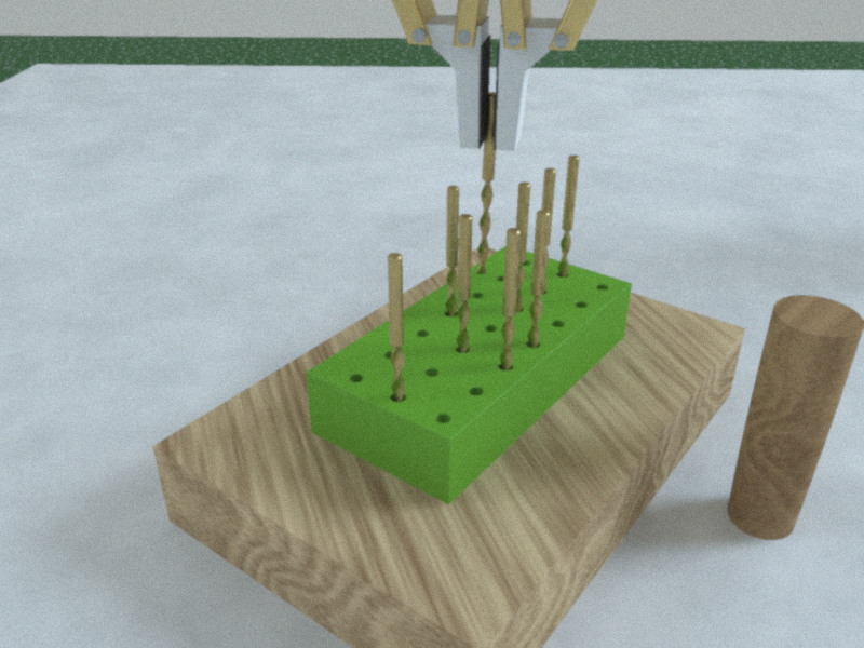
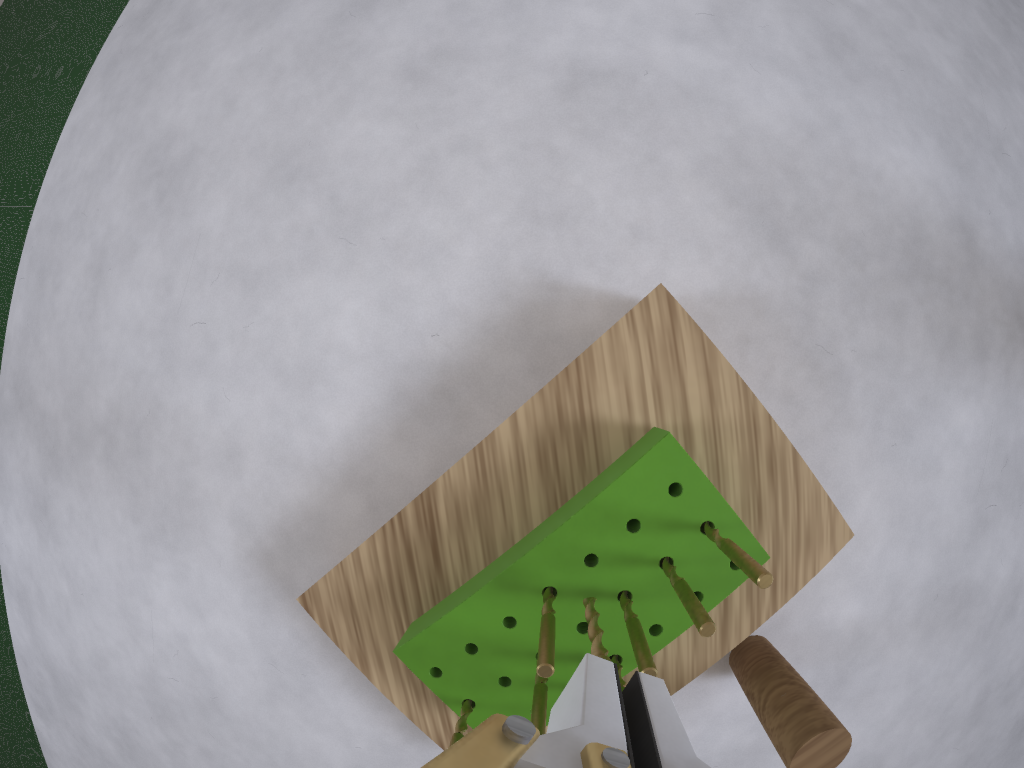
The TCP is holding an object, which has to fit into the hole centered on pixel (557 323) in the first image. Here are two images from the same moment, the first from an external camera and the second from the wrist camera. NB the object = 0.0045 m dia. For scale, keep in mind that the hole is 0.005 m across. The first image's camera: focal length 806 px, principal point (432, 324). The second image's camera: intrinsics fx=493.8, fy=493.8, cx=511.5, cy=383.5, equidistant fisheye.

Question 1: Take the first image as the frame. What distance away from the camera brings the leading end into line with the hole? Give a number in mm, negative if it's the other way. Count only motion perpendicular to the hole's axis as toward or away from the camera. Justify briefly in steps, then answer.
The first image: leading end at (481, 273), hole at (557, 323)
The second image: leading end at (589, 600), hole at (655, 630)
Let g be the gap along the axis, d the offset away from the first image's camera, and s the offset to the right in the first image
s ≈ -30.6 mm
In the first image it looks 16.8 mm out along the axis: 0.86 g + 0.5 d + 0.03 s = 16.8
In the second image it looks -17.3 mm out along the axis: 0.49 g - 0.64 d + 0.59 s = -17.3
Solving: g = 14.7 mm, d = 10.1 mm
Answer: -10.1
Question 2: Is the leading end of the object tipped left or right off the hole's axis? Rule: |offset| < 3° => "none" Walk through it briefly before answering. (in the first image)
Leading end at (481, 273)
50 mm back along its center line: (489, 149)
If it were straight, that would be at (486, 148)
The difference has a component of 3.4 px right
At about 2.79 px/mm, that's 3.4 / 2.79 = 1.2 mm
Its back end leans asin(1.2 / 50) = 1° that way, so its leading end points left
Answer: none
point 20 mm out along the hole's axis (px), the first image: (562, 277)
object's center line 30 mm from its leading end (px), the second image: (598, 645)
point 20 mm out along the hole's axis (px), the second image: (666, 657)
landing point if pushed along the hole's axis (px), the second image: (587, 583)
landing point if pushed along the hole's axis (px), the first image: (480, 305)
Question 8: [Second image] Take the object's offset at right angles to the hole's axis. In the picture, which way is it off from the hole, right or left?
left
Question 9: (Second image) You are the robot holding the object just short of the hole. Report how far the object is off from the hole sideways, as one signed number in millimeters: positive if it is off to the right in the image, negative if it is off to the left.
-18.5 mm
